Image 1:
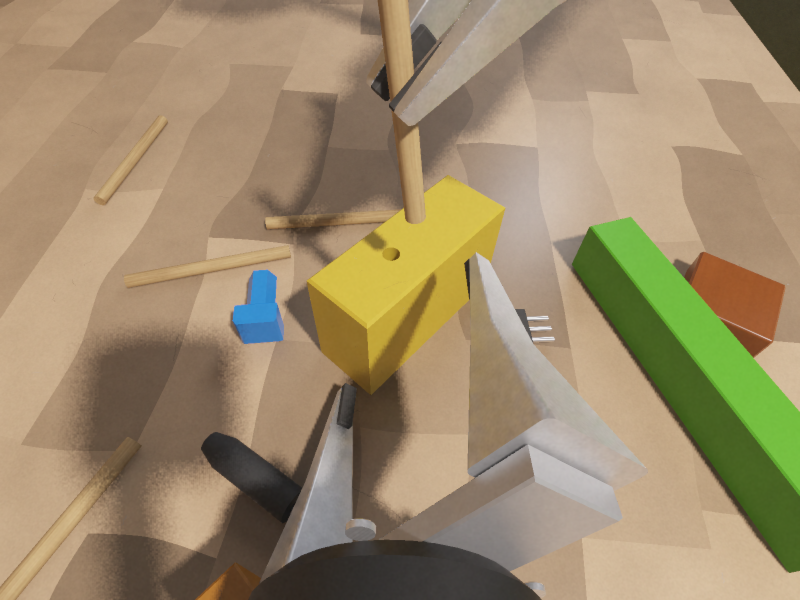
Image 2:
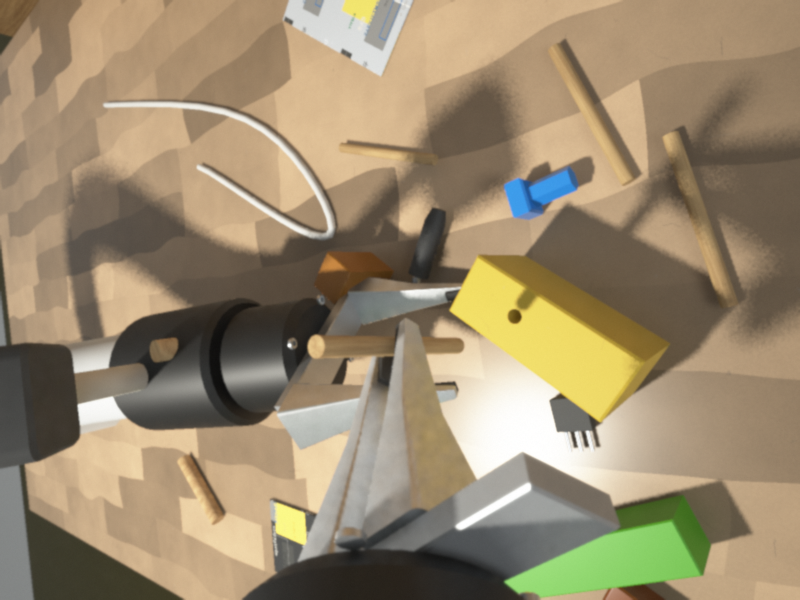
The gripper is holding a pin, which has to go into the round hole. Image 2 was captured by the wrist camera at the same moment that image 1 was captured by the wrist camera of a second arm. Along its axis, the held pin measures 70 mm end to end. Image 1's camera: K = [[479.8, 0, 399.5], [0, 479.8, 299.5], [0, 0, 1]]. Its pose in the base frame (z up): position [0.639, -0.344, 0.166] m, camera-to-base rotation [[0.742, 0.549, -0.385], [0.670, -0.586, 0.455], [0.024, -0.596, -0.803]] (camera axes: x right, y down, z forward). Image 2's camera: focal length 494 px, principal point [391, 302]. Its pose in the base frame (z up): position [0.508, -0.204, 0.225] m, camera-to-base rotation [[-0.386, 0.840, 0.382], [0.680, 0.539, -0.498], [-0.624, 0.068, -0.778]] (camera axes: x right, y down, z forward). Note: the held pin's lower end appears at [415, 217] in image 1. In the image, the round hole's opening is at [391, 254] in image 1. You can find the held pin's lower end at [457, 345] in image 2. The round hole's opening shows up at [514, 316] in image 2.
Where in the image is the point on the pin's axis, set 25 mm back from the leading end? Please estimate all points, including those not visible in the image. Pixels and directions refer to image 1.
[406, 136]
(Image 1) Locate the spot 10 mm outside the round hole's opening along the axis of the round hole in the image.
[391, 232]
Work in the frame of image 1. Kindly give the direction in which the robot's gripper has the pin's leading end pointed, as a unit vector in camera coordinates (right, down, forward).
[0.10, 0.63, 0.77]
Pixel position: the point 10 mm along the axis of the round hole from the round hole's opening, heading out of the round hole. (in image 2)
[503, 318]
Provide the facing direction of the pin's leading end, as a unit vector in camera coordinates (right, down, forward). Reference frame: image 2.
[0.61, 0.07, 0.79]
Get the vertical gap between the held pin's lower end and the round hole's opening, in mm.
27
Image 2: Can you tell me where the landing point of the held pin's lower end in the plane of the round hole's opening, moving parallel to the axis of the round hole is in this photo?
[492, 336]
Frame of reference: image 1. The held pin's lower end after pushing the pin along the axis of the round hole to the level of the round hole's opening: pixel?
[411, 279]
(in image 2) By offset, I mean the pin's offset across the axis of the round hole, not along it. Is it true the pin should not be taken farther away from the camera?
Yes
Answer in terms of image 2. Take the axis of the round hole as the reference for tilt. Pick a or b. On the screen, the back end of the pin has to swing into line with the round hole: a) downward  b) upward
a
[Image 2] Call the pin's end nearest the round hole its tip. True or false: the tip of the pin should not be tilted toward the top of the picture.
False
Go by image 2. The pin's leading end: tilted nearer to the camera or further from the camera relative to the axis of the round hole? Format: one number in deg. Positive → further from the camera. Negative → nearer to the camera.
3.1
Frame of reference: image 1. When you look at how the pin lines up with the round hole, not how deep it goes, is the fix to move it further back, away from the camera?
Yes
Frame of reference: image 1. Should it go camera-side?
No.
